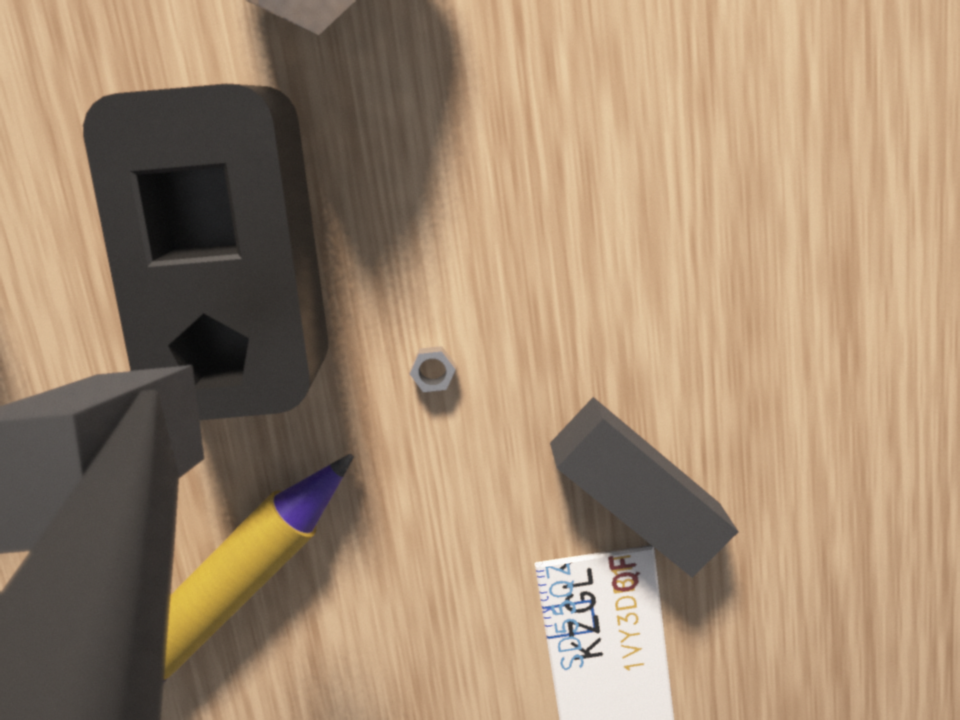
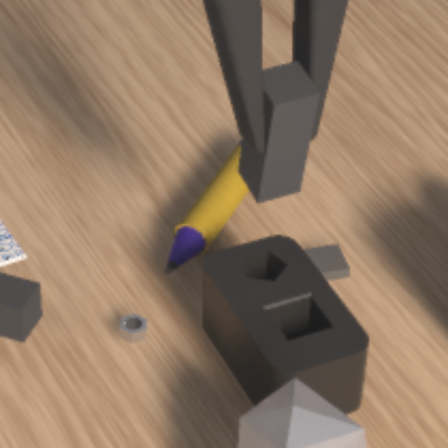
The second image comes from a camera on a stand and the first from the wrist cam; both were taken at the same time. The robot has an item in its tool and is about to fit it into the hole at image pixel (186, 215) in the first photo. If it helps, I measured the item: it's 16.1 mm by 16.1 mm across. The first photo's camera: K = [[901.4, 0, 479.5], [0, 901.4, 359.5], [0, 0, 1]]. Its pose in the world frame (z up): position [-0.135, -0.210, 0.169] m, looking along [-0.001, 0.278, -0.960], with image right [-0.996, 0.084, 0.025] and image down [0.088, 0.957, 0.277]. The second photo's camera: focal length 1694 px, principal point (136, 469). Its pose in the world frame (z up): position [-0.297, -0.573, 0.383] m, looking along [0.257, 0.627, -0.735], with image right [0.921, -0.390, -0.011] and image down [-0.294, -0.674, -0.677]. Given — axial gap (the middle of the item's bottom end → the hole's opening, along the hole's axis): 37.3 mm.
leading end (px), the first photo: (151, 416)
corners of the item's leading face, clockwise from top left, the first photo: (96, 374), (192, 365), (204, 459), (110, 467)
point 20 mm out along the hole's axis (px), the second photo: (303, 272)
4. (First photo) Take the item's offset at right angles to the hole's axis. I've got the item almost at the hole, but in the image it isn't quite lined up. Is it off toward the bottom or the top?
bottom
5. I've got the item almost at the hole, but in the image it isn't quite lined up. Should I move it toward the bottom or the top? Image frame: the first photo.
top
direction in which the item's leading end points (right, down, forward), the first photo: [0.00, -0.12, 0.99]
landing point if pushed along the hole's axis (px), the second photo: (263, 265)
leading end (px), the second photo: (268, 181)
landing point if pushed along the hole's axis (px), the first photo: (209, 356)
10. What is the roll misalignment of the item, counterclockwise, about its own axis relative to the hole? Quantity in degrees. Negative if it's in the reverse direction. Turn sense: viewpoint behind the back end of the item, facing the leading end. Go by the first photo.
0
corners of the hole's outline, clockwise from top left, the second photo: (266, 307), (310, 294), (333, 325), (288, 339)
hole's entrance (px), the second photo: (299, 316)
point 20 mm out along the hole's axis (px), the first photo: (154, 229)
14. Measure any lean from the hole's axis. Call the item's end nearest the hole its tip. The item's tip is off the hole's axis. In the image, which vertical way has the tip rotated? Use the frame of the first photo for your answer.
Down
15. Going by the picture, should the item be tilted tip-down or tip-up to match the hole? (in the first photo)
tip-up
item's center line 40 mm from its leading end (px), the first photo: (35, 476)
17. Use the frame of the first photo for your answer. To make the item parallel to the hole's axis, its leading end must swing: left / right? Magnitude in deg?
left, 1 degree
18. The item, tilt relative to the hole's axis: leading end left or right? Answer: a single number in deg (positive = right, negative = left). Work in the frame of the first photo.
+1
